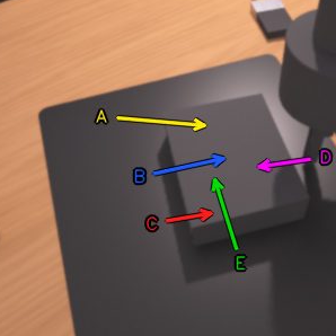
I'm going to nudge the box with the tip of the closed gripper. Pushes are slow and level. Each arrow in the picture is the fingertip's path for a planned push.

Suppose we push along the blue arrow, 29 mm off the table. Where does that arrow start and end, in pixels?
From (154, 173) to (223, 158)

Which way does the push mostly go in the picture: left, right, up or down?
right

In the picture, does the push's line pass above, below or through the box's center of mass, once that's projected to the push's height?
Through it

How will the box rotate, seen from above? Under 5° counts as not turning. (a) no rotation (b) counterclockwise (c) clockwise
a
